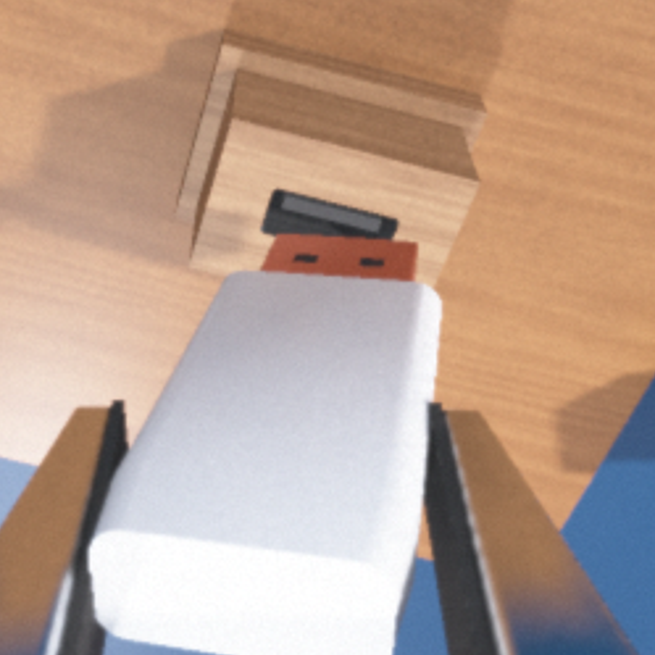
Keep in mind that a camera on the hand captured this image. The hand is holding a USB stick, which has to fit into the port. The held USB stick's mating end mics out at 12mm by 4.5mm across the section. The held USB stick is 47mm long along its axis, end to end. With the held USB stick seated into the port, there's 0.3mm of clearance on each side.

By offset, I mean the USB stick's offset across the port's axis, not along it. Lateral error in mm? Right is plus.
1.1 mm

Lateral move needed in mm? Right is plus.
-1.1 mm

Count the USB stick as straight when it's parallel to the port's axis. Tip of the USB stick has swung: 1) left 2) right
2

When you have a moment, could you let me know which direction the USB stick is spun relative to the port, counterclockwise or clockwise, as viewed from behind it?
Counterclockwise

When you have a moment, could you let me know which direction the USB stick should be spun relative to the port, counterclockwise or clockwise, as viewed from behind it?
Clockwise

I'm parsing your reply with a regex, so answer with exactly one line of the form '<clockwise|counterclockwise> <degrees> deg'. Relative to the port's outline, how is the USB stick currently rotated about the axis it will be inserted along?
counterclockwise 17 deg

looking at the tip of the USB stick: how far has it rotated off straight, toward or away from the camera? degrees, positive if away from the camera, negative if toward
+9°

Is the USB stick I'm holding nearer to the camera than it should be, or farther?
It's nearer than it should be.

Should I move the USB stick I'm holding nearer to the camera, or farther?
I should move it farther.

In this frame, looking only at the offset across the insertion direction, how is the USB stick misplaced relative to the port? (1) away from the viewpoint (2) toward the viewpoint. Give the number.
2
